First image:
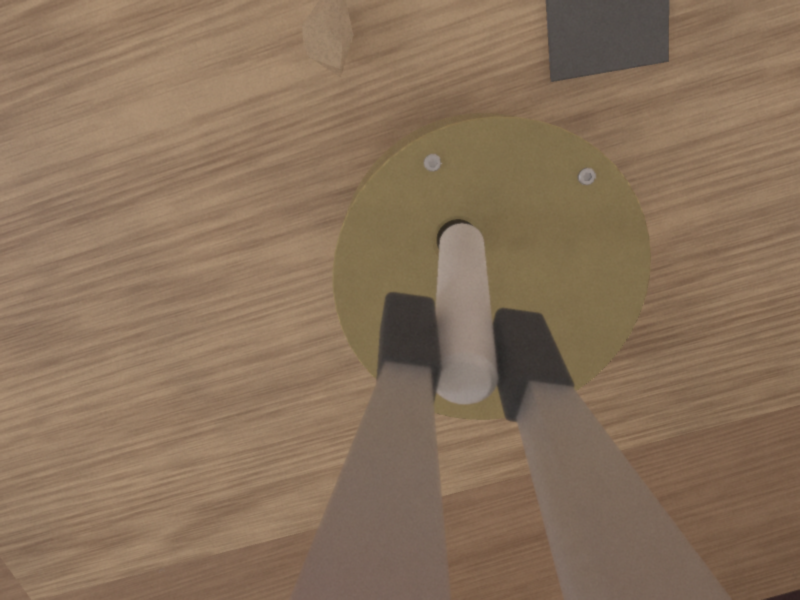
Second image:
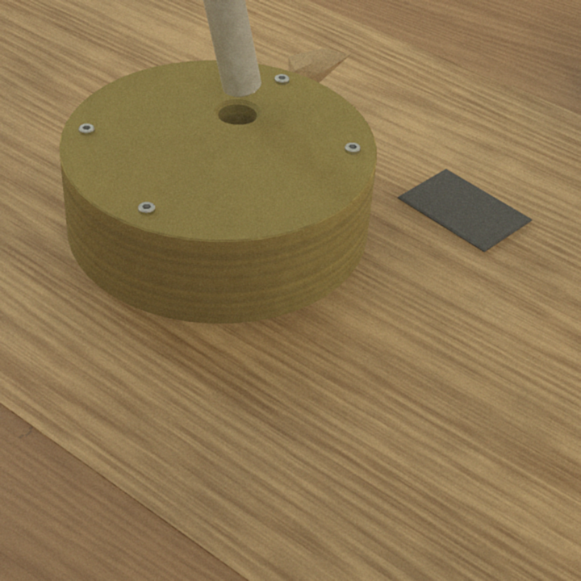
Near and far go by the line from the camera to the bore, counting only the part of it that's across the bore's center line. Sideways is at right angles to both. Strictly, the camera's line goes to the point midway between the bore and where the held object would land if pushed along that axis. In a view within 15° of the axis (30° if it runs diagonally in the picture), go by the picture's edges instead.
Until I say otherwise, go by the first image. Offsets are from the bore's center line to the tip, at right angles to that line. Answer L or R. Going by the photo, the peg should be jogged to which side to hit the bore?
L

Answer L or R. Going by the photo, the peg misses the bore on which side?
R

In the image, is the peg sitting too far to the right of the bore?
Yes

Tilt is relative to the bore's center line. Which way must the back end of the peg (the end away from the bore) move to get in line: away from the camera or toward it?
Toward it

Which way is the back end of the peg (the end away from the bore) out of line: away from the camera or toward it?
Away from the camera

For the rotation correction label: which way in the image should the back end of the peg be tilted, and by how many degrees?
Right, 10°

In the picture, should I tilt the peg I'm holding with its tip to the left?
Yes

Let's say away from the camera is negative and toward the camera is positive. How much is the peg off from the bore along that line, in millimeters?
+1 mm

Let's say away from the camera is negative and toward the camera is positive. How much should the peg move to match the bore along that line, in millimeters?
-1 mm
